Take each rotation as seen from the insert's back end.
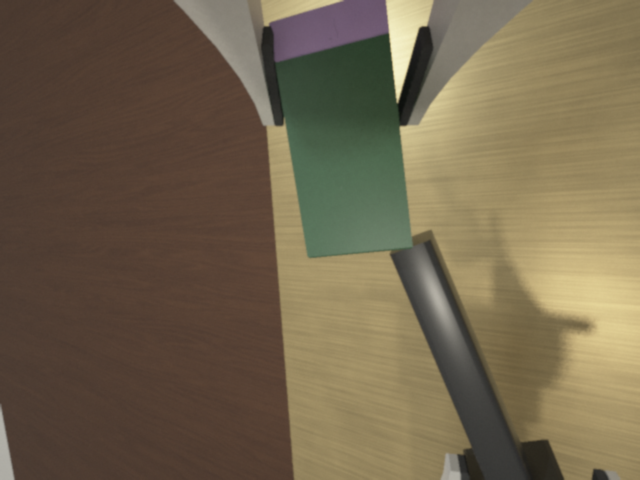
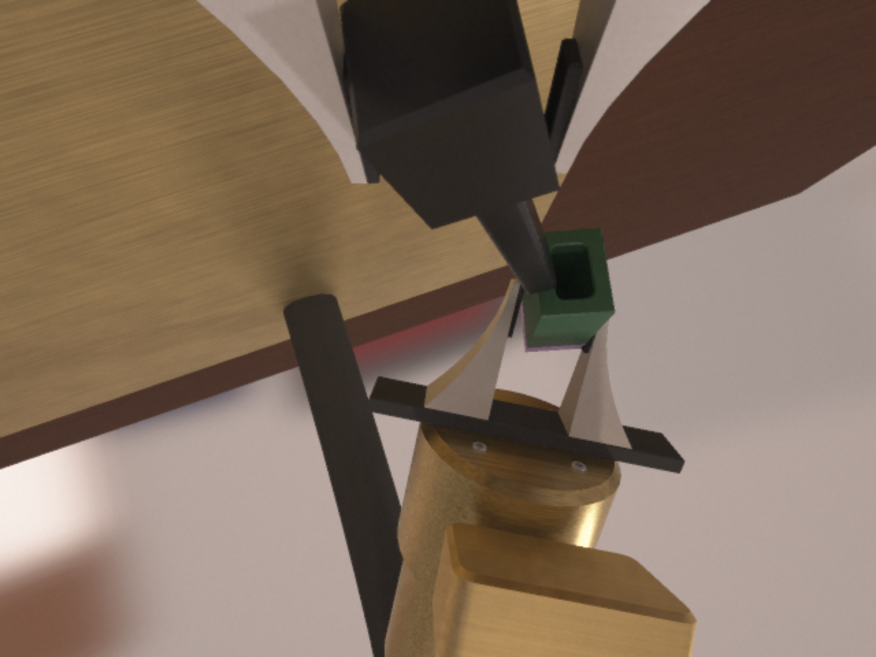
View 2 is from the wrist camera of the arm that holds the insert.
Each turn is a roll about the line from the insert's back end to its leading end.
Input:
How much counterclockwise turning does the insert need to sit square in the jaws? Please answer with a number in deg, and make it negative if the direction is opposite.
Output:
-6.0
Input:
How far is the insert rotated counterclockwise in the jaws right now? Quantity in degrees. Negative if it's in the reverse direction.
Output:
+6.0
